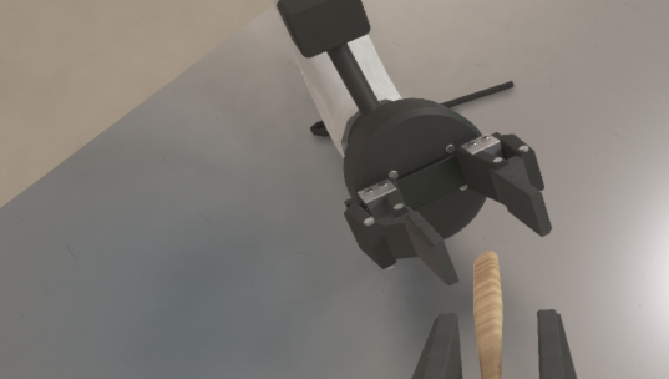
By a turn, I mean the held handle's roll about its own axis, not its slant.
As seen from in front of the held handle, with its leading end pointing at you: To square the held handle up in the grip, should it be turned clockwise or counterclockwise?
counterclockwise
